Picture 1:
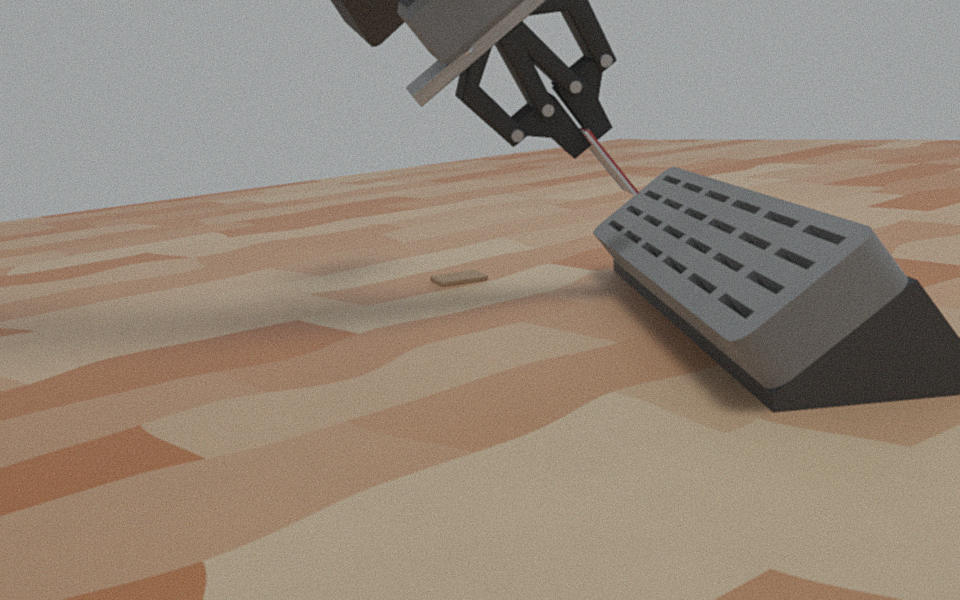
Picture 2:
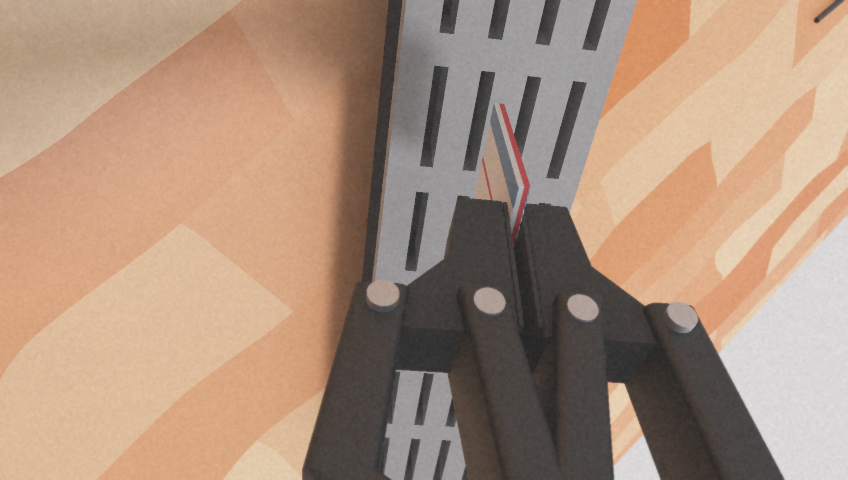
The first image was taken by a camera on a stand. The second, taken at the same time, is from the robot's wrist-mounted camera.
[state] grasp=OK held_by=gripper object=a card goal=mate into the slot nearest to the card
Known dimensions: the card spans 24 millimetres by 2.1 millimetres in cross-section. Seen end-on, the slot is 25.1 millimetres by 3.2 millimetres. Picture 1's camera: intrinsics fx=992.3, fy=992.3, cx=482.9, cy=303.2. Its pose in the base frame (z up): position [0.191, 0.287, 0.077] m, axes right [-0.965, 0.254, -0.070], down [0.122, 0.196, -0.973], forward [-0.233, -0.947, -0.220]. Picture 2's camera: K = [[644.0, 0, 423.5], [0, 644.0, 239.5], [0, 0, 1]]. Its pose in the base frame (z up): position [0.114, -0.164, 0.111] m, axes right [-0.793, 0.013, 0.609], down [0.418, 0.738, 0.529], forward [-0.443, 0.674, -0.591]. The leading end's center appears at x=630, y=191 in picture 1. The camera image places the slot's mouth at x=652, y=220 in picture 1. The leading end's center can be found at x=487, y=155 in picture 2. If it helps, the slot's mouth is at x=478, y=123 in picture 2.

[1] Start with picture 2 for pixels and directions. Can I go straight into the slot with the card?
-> Yes. It's lined up and straight, so slide it straight in.
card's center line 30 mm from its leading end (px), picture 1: x=584, y=133
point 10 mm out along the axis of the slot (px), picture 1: x=637, y=201
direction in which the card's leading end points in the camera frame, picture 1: [0.64, 0.74, 0.21]
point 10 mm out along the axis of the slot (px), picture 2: x=483, y=144
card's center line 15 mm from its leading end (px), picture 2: x=496, y=193
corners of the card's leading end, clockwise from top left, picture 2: x=493, y=102, x=504, y=103, x=482, y=203, x=472, y=202
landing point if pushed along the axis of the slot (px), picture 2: x=479, y=123
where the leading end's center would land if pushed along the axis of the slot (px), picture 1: x=653, y=219

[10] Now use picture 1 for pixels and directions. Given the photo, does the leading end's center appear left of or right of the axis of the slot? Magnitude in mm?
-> right, 0.4 mm
